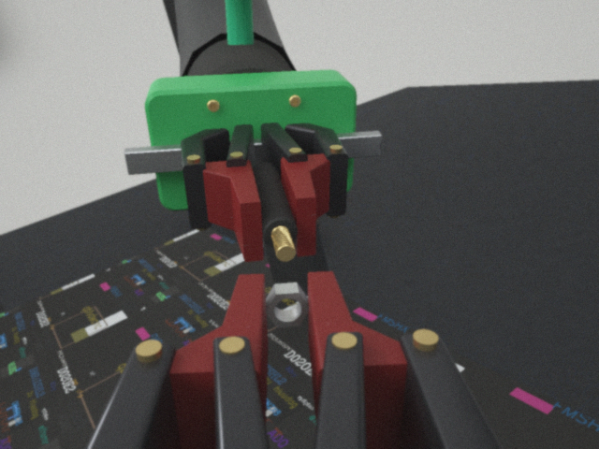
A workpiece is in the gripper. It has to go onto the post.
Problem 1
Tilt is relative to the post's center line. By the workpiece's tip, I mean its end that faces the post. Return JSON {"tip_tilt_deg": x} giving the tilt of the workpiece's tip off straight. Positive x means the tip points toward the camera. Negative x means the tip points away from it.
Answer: {"tip_tilt_deg": -7}

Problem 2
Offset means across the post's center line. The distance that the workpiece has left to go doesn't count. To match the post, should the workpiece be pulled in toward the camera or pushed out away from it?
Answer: Pushed out

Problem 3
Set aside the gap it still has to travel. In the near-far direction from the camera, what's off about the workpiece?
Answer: It's too near the camera.

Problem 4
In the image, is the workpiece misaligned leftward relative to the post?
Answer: Yes
